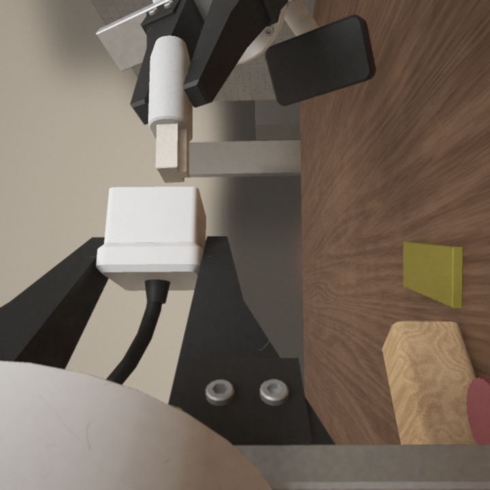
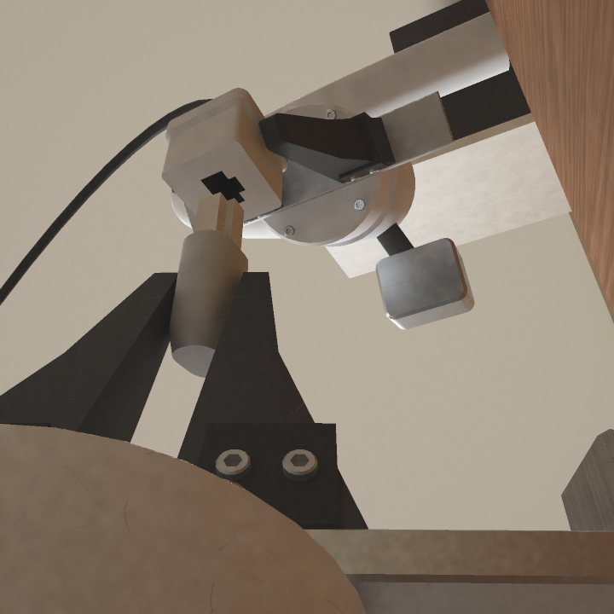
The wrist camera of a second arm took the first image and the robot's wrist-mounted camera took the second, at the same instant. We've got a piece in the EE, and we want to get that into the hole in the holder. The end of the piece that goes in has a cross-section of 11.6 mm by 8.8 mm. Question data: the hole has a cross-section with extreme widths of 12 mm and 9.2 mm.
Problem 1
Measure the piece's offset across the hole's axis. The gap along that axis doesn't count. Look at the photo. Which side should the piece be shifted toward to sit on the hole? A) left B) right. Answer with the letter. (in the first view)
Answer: A
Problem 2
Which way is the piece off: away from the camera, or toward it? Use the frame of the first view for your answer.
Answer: away
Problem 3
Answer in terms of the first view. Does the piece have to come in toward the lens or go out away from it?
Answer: in
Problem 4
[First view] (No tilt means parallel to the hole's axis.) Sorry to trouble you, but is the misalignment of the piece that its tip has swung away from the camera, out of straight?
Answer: Yes
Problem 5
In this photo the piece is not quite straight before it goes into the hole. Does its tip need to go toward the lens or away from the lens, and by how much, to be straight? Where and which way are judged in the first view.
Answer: Toward the lens, 2°
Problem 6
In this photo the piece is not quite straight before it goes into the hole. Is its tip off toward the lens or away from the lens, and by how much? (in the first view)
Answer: Away from the lens, 2°
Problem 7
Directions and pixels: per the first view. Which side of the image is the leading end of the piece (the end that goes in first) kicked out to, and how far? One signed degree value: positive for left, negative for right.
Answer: -2°
